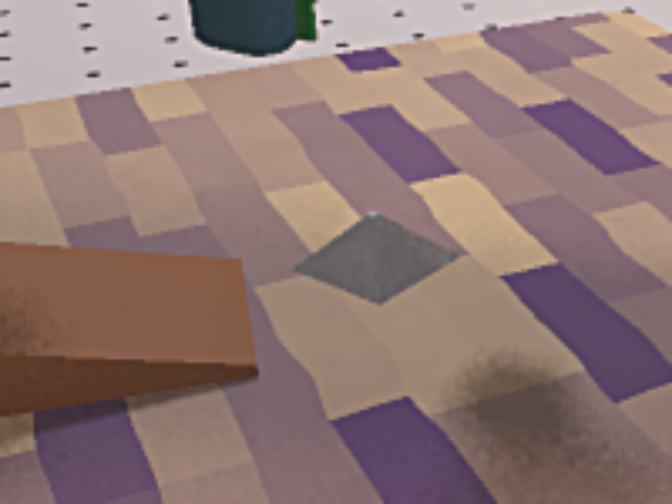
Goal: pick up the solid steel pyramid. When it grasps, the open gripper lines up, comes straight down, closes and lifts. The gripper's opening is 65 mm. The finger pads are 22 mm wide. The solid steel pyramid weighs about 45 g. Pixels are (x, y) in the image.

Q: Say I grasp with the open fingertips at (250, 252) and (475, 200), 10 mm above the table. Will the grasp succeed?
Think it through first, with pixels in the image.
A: Way in: clear.
The fingers overlap it by 5 mm from their tips.
They meet a corner or a slope.
That's too steep for friction to hold.
Answer: No.
